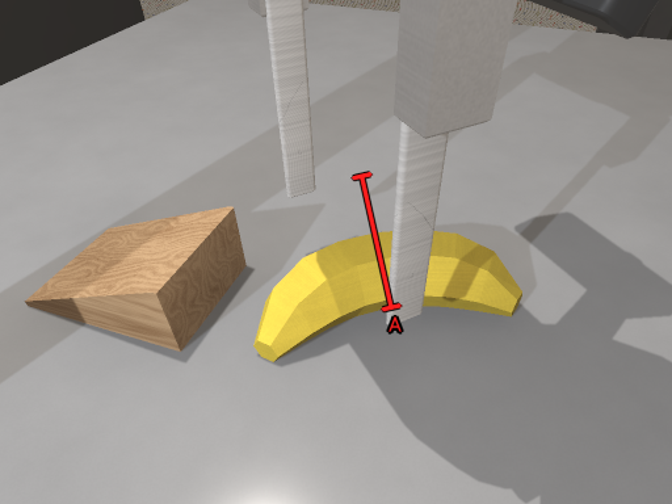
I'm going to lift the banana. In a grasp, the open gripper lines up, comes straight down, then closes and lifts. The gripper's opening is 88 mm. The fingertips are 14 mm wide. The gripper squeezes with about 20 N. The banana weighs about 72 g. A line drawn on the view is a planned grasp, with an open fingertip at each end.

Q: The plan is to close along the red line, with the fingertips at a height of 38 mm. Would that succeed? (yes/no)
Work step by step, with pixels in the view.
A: Open fingertips: [361, 176] and [391, 307]
Way in: clear.
Between the pads: nothing. They close 7 mm short of it.
Answer: no
